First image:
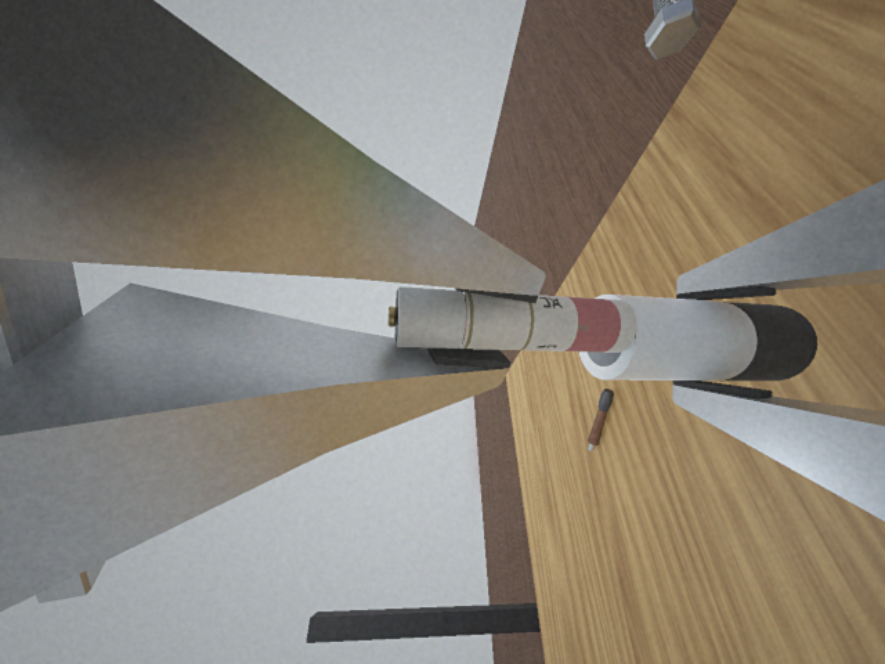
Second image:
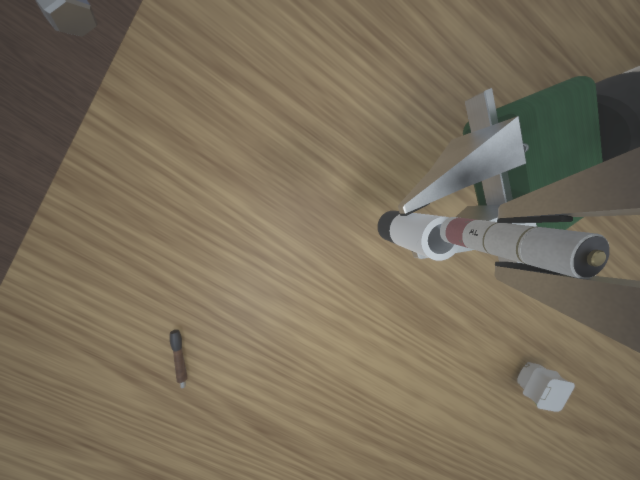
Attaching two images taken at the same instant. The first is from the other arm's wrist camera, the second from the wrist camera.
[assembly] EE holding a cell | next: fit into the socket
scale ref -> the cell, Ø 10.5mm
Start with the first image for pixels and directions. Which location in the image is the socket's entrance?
x=602, y=336
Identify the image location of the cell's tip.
x=618, y=326
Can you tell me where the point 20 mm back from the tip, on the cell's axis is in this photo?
x=524, y=322
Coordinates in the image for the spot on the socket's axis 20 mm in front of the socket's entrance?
x=514, y=333
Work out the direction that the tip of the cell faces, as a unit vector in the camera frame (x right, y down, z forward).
[0.98, 0.04, 0.18]
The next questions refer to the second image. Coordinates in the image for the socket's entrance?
x=442, y=239
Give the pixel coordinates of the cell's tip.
x=450, y=229
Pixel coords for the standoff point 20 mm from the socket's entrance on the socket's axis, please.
x=483, y=250
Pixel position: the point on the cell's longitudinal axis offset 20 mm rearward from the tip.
x=494, y=238
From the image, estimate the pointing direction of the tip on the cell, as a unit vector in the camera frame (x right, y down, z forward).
[-0.16, -0.18, 0.97]
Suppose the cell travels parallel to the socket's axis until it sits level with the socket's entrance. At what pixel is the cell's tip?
x=450, y=229
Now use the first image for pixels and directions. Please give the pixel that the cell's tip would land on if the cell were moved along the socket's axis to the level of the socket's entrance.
x=618, y=326
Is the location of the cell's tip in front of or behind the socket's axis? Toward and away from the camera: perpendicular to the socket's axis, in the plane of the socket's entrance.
in front
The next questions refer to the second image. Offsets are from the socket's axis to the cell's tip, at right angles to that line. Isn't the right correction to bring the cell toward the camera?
Yes
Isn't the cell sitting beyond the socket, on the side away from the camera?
Yes
